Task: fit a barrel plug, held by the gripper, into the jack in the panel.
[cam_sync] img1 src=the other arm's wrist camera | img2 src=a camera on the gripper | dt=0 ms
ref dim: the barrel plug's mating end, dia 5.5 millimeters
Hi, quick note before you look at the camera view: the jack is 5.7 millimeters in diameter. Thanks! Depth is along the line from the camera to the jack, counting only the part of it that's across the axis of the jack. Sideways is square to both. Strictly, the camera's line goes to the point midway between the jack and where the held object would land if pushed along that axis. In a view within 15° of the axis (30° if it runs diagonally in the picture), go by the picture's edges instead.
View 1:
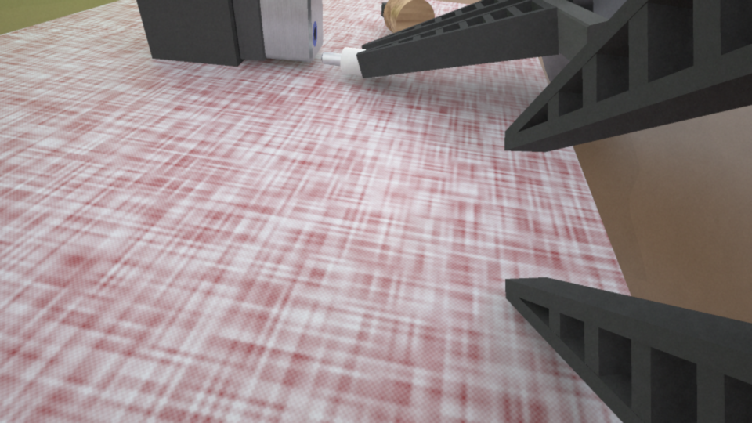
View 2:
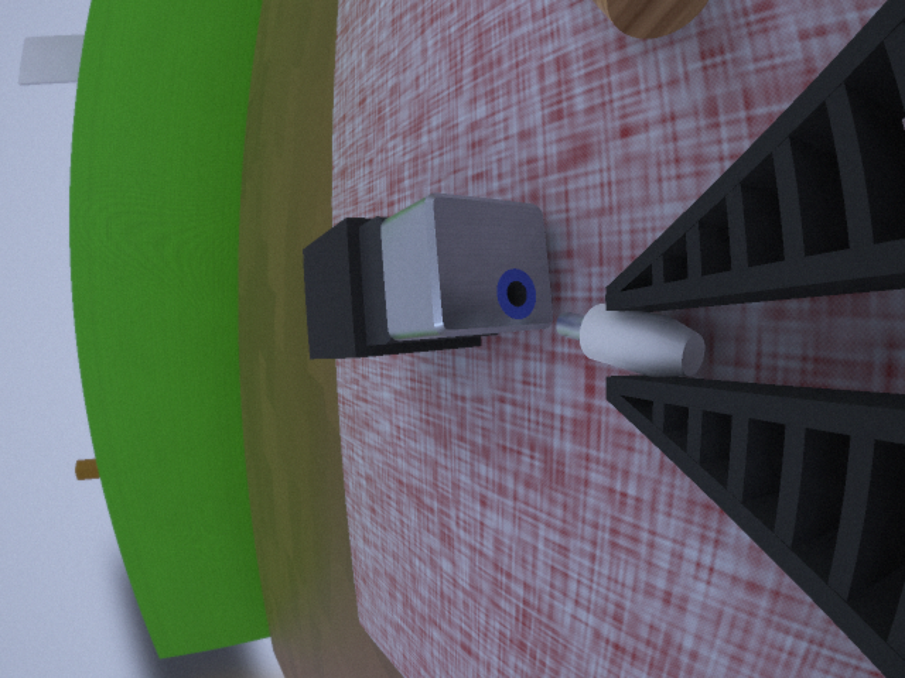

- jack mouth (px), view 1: [314, 33]
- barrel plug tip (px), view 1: [322, 57]
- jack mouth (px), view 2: [517, 293]
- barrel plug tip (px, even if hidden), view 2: [563, 323]
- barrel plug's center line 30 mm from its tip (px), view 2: [675, 350]
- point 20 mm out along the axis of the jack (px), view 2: [585, 282]
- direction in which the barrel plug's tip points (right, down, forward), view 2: [-0.51, -0.18, 0.84]
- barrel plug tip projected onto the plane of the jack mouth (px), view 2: [547, 324]
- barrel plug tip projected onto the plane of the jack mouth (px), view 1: [312, 56]
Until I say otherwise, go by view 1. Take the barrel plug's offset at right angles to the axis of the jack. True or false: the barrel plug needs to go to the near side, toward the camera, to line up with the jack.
False
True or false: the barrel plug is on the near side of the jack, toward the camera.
True
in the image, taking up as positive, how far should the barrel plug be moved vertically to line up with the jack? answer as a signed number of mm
+10 mm
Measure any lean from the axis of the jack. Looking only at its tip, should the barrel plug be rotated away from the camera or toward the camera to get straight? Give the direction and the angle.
Toward the camera, 13°
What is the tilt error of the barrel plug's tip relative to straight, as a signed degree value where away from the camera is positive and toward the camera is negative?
+13°
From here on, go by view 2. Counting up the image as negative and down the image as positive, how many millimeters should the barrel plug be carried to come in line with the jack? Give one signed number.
-8 mm
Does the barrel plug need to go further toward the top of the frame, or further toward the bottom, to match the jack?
Further toward the top
